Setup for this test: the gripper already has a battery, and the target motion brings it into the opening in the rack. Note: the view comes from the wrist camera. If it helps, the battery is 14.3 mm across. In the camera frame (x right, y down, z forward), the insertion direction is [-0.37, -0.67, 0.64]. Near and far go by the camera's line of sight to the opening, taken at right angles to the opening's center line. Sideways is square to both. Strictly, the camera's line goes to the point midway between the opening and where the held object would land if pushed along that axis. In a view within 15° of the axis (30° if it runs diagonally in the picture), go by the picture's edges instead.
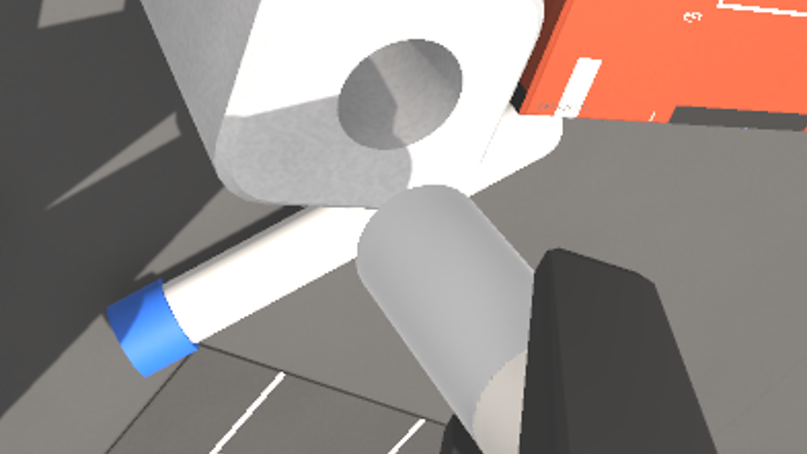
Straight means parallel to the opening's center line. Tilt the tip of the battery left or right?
Right

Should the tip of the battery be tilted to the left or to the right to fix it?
The tip should be tilted to the right.

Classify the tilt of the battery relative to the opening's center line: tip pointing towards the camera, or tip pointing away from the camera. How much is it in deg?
Away, 7.8 degrees

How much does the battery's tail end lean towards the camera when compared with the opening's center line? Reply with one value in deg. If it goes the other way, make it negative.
7.8

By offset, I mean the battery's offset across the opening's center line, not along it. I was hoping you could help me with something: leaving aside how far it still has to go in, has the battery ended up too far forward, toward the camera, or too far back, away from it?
back

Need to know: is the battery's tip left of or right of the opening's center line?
Left

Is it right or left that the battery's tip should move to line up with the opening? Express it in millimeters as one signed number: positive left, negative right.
-6.3
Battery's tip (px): (417, 242)
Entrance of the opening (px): (400, 95)
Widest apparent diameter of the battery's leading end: 136 px
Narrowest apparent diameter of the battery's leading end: 105 px
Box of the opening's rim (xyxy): [337, 38, 462, 149]
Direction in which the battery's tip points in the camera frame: [-0.41, -0.53, 0.74]
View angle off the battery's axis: 39.4 degrees

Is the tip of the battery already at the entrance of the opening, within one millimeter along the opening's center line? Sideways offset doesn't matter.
No
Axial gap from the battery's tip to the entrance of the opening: 16.9 mm
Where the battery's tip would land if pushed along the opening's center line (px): (364, 145)
